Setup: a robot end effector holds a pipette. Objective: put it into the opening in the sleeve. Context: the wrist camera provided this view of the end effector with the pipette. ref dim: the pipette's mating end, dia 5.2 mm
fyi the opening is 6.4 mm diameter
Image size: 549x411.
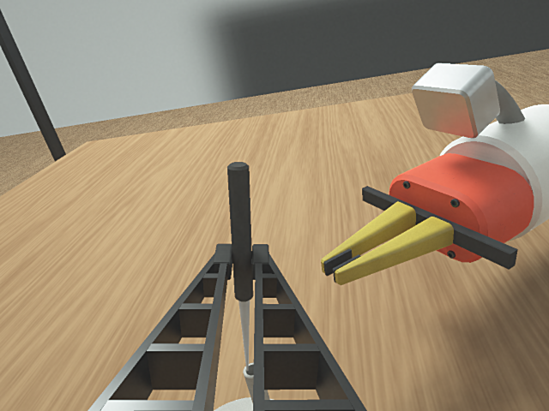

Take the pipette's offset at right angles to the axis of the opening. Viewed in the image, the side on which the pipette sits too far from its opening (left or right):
Left
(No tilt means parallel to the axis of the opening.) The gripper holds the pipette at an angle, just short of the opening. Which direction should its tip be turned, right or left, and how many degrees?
Right, 10.1 degrees
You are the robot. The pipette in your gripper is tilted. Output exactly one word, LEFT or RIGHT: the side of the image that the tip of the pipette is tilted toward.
LEFT
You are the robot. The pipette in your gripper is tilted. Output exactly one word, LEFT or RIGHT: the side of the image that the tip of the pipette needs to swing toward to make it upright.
RIGHT
